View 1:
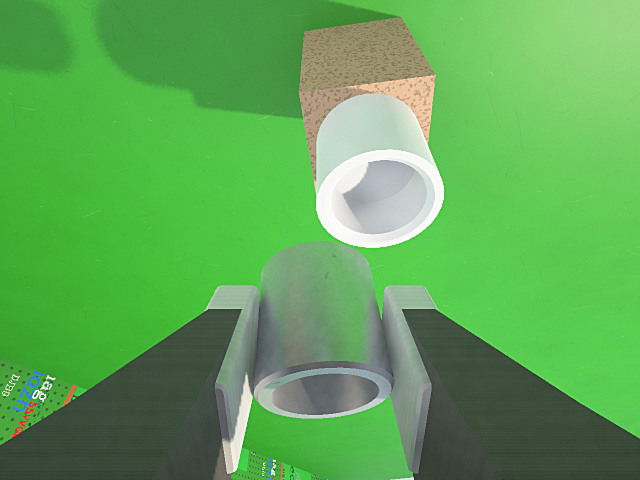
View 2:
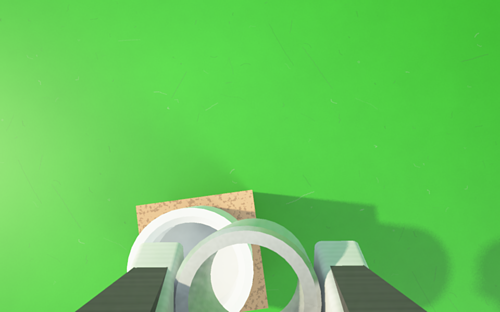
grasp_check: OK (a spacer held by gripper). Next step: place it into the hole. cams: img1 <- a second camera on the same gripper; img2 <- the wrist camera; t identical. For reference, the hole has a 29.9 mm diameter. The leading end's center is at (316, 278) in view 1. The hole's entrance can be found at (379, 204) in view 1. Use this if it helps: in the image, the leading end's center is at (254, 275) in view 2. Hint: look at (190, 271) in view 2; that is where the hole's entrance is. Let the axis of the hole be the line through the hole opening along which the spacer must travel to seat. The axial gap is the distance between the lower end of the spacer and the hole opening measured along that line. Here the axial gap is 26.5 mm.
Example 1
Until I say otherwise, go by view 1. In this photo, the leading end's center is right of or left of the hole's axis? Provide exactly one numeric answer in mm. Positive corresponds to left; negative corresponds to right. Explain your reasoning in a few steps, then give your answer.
Leading end at (316, 278), hole at (379, 204)
Gap along the axis ≈ 26.5 mm
Pushed straight in, it lands at (316, 212)
Its miss has a component of 63.1 px left
Scale that way ≈ 3.2 px/mm
Offset = 63.1 / 3.2 = 19.7 mm
Answer: 19.7
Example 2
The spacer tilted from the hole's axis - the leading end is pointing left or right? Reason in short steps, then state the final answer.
Leading end at (316, 278)
30 mm back along its center line: (325, 395)
If it were straight, that would be at (315, 395)
The difference has a component of 9.3 px right
At about 4.85 px/mm, that's 9.3 / 4.85 = 1.9 mm
Its back end leans asin(1.9 / 30) = 4° that way, so its leading end points left
Answer: left
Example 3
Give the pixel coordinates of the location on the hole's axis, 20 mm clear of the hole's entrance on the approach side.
(388, 253)
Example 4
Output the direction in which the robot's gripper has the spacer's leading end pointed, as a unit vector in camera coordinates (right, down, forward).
[-0.06, -0.72, 0.69]
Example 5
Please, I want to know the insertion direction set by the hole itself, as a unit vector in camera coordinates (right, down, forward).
[0.00, -0.72, 0.69]
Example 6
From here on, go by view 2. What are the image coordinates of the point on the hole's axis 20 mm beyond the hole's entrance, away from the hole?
(181, 283)
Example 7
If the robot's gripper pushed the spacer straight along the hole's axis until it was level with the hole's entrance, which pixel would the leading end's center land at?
(253, 261)
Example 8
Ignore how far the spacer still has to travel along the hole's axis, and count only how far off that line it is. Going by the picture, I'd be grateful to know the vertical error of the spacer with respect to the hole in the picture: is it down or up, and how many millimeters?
Up, 3.1 mm
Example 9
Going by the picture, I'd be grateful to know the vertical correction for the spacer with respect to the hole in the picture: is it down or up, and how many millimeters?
Down, 3.1 mm
